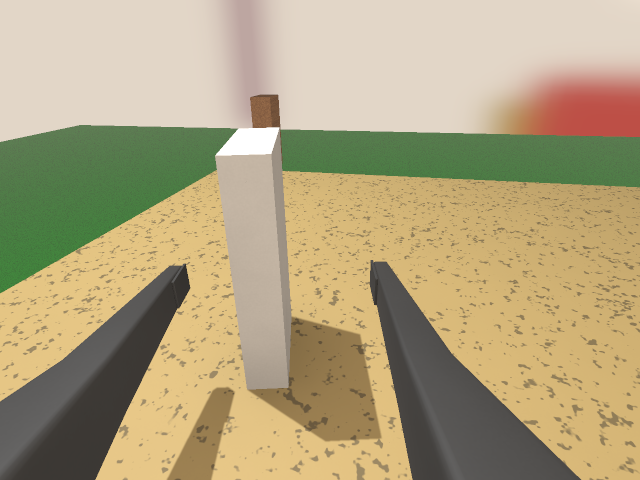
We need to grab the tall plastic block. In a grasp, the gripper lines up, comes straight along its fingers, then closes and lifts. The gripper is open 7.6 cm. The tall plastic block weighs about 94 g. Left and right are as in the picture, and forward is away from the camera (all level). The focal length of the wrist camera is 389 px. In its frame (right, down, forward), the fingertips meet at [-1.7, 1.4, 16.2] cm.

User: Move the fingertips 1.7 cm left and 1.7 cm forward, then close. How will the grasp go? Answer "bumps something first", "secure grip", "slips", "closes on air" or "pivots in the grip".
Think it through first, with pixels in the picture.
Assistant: Open fingertips: [163, 257] and [329, 254]
Their height above the table: 5.3 cm
Way in: clear.
The fingers overlap it by 2.9 cm from their tips.
Width at the pads: 2.0 cm
Once gripped, the pads press on it head-on.
Weight: about 94 g
Center of mass: [263, 257]
The pads can hold that.
Answer: secure grip

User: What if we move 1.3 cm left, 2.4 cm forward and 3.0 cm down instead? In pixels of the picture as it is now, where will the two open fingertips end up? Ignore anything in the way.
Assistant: [186, 303] and [335, 300]

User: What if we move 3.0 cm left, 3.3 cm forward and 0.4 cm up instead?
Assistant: [147, 234] and [301, 231]

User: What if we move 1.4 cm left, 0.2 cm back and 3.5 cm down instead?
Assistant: [170, 345] and [337, 342]

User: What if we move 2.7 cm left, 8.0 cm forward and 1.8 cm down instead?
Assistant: [188, 235] and [310, 232]

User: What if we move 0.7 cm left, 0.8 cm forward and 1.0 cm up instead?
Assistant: [174, 245] and [353, 241]

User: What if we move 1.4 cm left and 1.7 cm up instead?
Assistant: [145, 239] and [335, 236]
